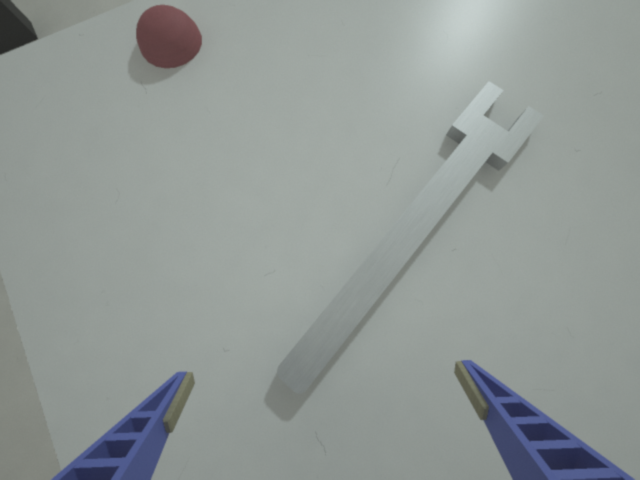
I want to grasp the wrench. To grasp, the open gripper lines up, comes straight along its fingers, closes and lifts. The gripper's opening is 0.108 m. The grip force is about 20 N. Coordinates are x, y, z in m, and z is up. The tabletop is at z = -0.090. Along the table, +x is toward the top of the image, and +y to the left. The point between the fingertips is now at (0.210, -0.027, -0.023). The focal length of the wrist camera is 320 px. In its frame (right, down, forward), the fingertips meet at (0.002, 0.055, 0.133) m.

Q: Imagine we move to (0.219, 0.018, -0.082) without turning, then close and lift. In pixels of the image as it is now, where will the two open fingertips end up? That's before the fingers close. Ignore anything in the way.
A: (158, 345) and (337, 338)

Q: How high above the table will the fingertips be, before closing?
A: 0.008 m

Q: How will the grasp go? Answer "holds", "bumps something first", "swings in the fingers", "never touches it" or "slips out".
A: bumps something first

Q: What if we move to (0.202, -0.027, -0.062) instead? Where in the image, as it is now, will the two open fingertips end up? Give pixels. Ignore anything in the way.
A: (221, 382) and (426, 374)

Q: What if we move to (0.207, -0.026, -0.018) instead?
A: (184, 388) and (456, 377)
